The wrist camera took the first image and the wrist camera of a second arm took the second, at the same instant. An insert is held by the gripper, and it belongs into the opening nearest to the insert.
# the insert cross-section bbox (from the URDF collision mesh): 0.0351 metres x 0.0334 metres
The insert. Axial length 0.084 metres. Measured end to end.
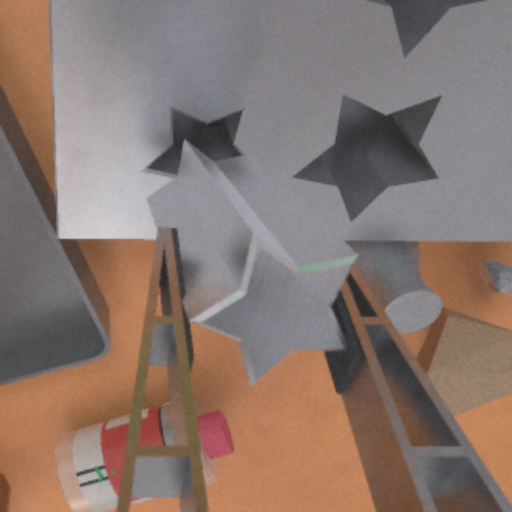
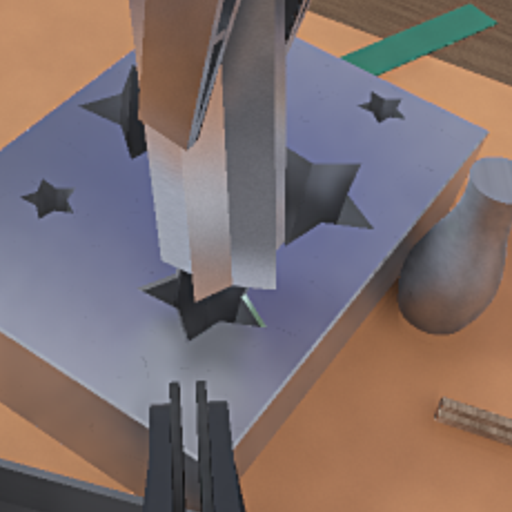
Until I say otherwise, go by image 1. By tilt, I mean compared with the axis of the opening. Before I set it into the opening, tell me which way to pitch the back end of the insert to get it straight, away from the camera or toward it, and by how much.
Away from the camera by 14°

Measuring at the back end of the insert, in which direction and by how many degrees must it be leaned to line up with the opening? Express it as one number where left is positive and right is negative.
+6°

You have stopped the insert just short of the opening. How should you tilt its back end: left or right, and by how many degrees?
Left, 6°

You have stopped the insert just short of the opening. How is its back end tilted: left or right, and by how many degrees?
Right, 6°

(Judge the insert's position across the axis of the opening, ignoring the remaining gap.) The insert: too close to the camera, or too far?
Too far

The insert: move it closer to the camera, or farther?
Closer

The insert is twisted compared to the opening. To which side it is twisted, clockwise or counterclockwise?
Clockwise

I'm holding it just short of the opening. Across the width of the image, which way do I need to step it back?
To the right.

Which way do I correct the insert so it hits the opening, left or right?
right

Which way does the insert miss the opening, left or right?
left
